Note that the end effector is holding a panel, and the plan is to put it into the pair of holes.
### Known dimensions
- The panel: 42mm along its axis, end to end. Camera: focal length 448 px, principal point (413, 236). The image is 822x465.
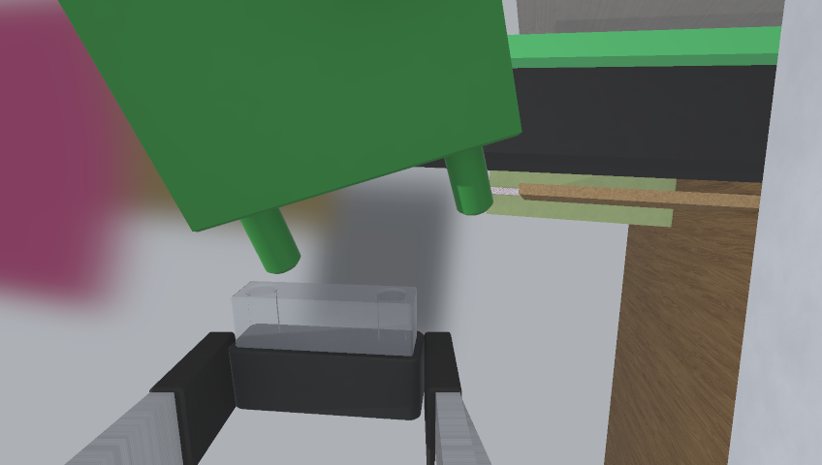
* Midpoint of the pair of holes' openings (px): (325, 291)
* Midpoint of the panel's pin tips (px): (380, 237)
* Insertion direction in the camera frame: [0.01, 0.96, 0.28]
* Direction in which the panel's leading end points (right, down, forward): [0.26, 0.84, 0.47]
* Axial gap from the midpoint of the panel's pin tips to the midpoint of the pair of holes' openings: 18 mm
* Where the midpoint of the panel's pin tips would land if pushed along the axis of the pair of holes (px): (383, 360)

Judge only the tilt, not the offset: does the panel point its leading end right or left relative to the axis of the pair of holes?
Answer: Right

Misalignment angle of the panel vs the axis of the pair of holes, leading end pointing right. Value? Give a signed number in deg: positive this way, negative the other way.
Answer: 17

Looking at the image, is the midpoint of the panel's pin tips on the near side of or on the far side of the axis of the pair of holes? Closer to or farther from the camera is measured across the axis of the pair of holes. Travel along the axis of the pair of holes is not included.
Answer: Near side

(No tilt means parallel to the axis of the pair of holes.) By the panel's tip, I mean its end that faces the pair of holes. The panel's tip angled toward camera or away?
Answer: away

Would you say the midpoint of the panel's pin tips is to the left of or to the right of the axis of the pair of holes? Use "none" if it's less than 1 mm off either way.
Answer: Right

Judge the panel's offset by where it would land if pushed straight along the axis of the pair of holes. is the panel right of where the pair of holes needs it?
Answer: yes

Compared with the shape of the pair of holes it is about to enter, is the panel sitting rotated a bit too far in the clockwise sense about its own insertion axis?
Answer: No

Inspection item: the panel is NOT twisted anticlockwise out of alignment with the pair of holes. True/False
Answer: False
